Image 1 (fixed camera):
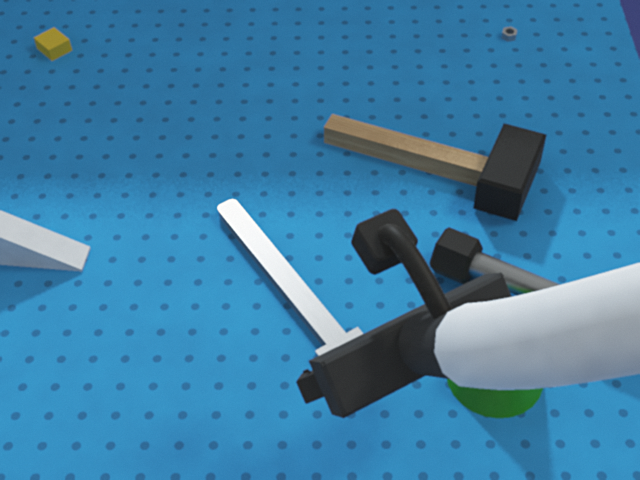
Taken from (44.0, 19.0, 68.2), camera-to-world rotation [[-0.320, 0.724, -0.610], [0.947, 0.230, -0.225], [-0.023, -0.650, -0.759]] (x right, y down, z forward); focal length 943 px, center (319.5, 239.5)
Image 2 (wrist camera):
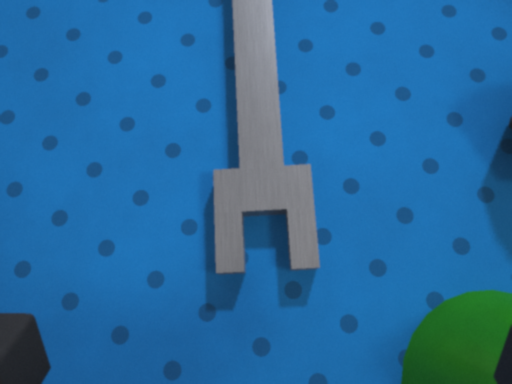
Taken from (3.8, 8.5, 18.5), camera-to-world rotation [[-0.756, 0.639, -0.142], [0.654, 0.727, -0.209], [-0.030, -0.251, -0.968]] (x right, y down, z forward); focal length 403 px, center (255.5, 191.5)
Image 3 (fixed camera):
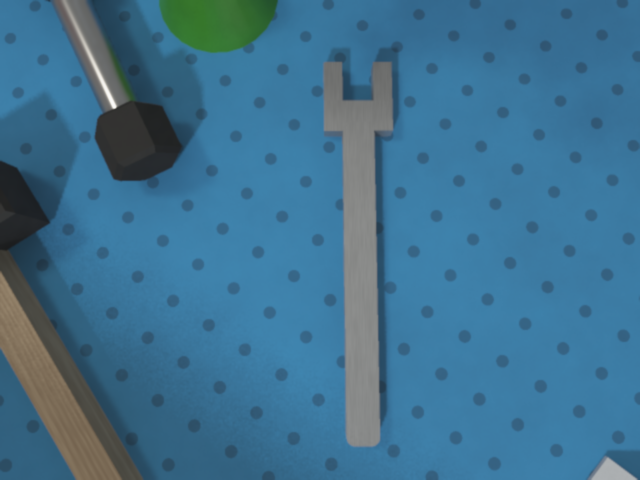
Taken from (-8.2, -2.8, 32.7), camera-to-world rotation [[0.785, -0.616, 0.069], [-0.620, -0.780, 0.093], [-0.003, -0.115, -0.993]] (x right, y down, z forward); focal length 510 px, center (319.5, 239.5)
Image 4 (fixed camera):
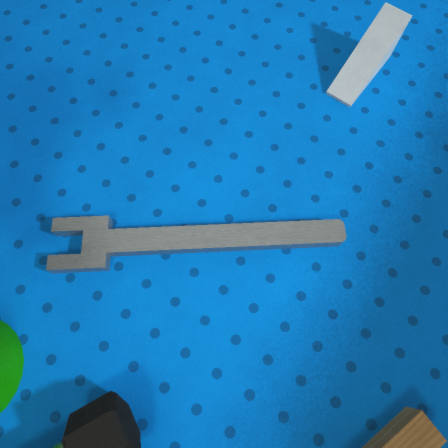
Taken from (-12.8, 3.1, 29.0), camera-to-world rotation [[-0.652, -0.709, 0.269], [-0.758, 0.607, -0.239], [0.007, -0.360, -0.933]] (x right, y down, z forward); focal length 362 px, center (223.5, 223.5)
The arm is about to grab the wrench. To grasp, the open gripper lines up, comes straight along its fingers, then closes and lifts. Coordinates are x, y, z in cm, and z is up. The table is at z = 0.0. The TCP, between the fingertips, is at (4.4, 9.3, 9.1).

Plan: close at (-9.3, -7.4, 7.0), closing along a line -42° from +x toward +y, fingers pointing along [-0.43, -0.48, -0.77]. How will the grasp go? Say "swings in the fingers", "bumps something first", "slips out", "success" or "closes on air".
closes on air
